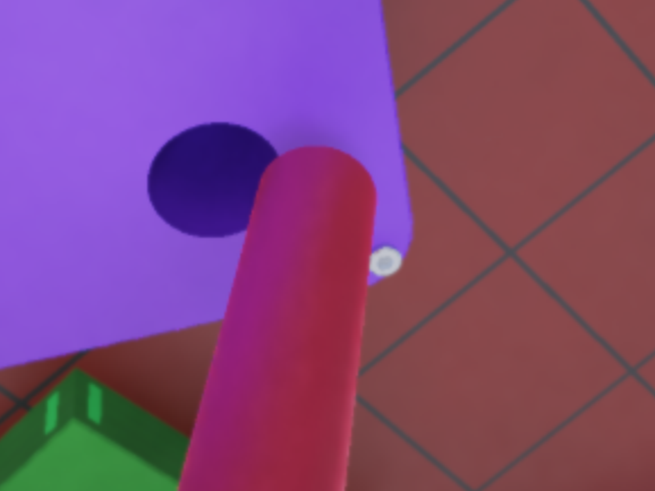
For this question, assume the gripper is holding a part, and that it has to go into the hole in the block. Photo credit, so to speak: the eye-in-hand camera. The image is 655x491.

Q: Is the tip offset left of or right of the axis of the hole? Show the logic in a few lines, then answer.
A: Tip at (317, 197), hole at (215, 181)
Gap along the axis ≈ 12.9 mm
Pushed straight in, it lands at (307, 153)
Its miss has a component of 95.2 px right
Scale that way ≈ 6.54 px/mm
Offset = 95.2 / 6.54 = 14.6 mm
So: Right
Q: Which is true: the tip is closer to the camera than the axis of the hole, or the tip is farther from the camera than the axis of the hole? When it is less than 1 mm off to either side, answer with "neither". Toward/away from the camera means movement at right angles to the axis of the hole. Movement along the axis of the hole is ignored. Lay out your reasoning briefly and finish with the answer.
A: Tip at (317, 197), hole at (215, 181)
Gap along the axis ≈ 12.9 mm
Pushed straight in, it lands at (307, 153)
Its miss has a component of 11.2 px closer to the camera
Scale that way ≈ 5.53 px/mm
Offset = 11.2 / 5.53 = 2.0 mm
So: Closer
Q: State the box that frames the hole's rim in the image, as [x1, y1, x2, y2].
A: [147, 122, 283, 237]
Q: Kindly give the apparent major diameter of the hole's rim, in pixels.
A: 137 px
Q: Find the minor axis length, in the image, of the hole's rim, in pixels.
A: 114 px
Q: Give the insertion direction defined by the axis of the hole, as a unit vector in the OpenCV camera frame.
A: [-0.22, -0.40, 0.89]
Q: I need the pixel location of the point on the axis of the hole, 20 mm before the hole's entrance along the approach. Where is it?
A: (223, 255)
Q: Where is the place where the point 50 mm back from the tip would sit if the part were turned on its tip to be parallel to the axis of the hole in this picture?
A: (370, 429)
